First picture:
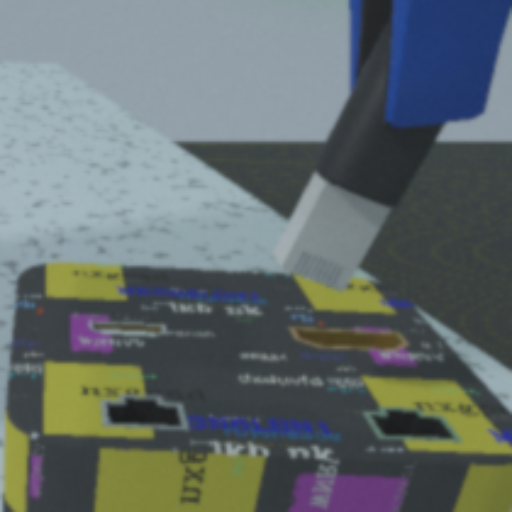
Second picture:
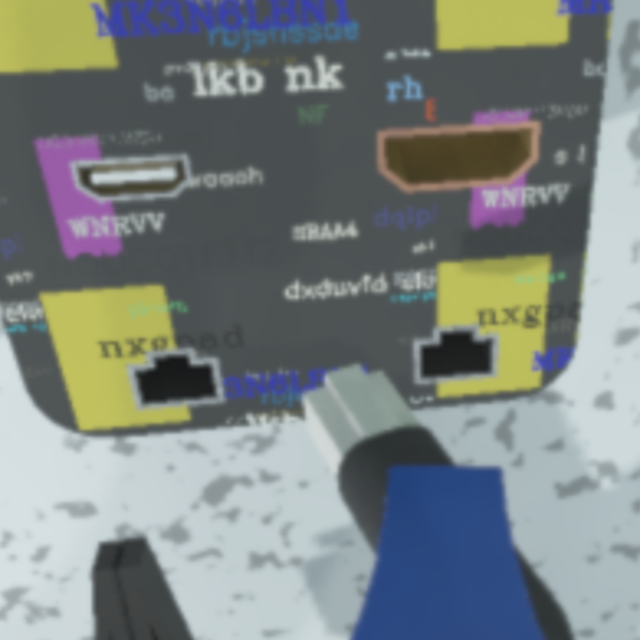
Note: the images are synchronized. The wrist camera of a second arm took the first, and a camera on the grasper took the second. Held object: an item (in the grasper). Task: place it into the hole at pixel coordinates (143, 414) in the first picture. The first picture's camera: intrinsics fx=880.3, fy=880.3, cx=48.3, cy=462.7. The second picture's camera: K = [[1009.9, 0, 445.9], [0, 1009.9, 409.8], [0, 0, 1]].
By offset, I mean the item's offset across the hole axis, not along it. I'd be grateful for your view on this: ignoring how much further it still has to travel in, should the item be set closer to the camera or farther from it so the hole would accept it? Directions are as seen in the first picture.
closer
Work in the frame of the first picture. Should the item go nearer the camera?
Yes
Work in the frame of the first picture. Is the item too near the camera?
No
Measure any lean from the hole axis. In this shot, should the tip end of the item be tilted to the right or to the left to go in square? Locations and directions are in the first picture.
It should be tilted to the right.
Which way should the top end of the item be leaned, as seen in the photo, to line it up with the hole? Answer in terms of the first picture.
Left
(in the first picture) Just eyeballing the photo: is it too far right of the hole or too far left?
It's too far right.
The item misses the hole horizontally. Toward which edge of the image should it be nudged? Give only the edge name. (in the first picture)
left
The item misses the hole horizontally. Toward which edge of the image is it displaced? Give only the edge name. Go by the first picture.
right
